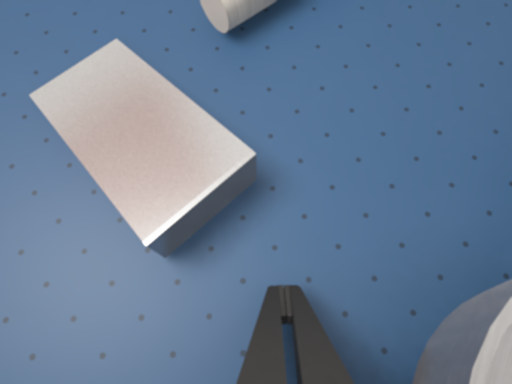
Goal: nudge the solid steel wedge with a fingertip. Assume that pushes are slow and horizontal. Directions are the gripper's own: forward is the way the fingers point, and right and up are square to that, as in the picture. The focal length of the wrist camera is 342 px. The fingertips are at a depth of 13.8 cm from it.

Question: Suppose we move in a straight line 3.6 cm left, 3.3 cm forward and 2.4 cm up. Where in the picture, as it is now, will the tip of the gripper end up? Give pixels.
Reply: (198, 196)

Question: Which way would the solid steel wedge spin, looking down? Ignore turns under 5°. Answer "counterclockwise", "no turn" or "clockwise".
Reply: no turn

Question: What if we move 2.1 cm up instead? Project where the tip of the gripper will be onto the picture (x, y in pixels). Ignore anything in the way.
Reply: (285, 251)
